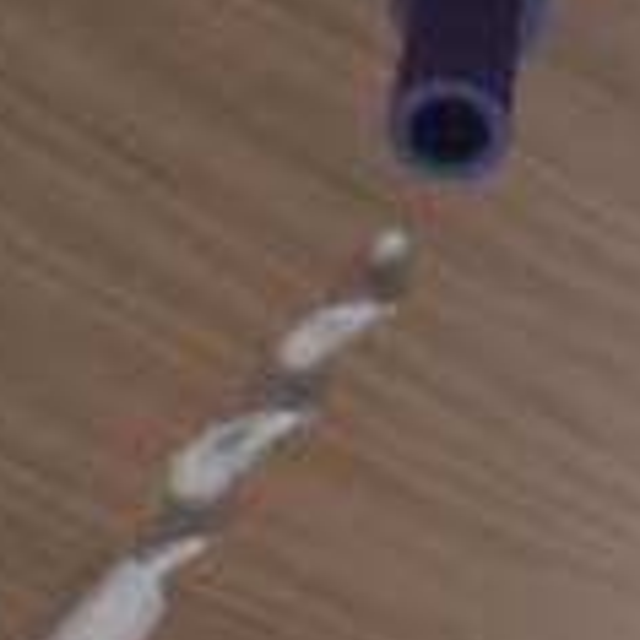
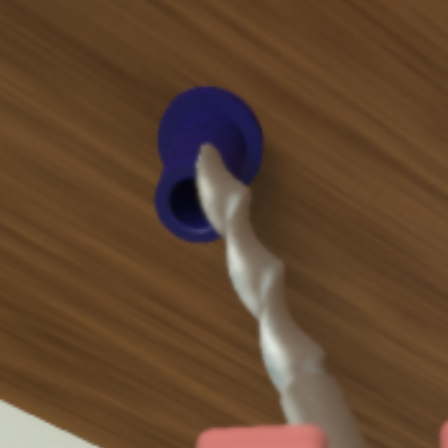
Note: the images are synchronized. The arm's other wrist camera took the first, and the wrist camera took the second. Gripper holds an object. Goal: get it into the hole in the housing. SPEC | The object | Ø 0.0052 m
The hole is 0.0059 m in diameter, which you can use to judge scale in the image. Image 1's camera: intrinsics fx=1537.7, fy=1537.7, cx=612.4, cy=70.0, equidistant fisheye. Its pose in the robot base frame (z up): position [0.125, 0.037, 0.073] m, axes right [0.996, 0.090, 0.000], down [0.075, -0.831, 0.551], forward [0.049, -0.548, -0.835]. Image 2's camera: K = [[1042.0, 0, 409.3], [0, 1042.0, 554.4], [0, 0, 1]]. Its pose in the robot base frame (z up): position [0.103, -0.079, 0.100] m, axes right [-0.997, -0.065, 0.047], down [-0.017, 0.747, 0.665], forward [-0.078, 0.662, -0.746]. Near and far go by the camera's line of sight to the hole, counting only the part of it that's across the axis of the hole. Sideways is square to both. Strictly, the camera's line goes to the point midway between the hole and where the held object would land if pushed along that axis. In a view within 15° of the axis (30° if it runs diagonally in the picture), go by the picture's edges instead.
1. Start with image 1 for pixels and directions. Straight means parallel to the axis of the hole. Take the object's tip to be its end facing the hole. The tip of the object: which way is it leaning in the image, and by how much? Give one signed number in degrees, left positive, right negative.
-18°
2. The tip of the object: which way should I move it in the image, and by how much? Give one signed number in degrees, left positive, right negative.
18°
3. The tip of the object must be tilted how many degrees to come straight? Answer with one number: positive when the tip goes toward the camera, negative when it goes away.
+7°
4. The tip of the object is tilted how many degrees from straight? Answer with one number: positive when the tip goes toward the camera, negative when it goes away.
-7°
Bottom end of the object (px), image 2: (212, 165)
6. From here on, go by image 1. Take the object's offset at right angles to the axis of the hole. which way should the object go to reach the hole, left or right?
right
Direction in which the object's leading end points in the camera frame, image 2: [-0.33, -0.74, 0.58]
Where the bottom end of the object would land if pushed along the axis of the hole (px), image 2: (217, 144)
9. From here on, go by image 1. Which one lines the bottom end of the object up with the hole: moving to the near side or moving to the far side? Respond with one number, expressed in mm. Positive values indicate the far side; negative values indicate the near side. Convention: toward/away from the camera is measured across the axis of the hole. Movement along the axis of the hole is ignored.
-7.3
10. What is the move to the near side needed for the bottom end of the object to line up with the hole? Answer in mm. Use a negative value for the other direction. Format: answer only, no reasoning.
+7.3
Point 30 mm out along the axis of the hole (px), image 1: (404, 438)
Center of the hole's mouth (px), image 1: (447, 132)
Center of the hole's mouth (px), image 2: (195, 205)
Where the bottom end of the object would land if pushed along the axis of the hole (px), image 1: (406, 205)
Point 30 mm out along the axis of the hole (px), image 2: (161, 339)
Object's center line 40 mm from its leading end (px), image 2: (319, 417)
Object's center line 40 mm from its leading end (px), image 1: (99, 617)
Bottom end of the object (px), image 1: (397, 258)
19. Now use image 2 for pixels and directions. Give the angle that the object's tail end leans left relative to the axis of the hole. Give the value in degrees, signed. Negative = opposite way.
-19
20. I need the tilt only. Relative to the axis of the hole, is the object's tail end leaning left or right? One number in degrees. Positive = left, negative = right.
-19
